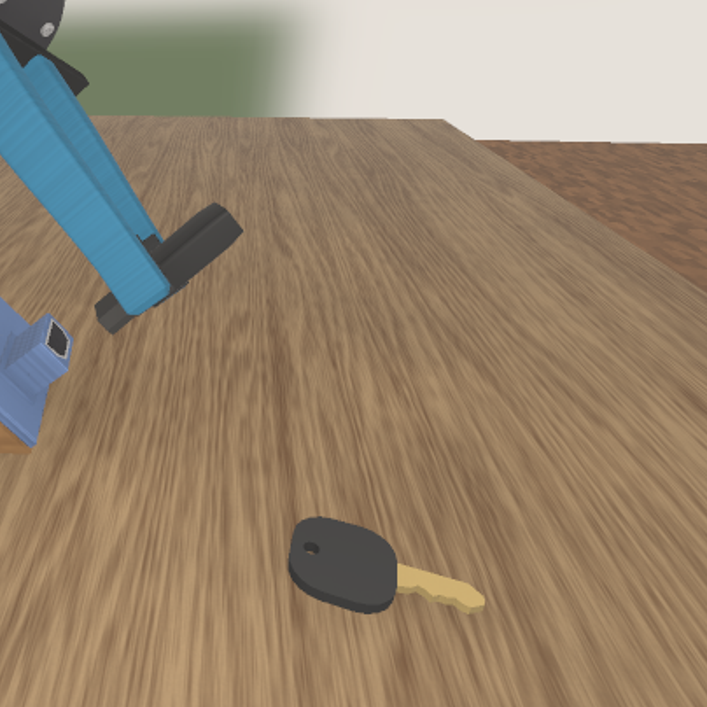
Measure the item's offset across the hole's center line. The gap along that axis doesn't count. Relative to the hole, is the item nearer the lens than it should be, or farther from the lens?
Nearer
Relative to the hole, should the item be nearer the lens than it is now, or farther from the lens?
Farther
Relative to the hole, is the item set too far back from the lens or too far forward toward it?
Too far forward toward the lens, 3.1 mm.
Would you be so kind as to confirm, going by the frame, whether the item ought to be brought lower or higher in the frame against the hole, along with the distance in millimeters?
Higher, 3.7 mm
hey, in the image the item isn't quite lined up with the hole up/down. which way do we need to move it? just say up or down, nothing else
up
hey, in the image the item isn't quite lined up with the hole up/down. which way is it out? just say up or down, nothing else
down
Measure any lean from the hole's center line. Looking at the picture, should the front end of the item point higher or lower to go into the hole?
higher
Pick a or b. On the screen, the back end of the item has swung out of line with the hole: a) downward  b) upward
b
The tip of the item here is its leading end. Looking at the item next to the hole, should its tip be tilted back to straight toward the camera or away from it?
Its tip should be tilted back away from the camera.
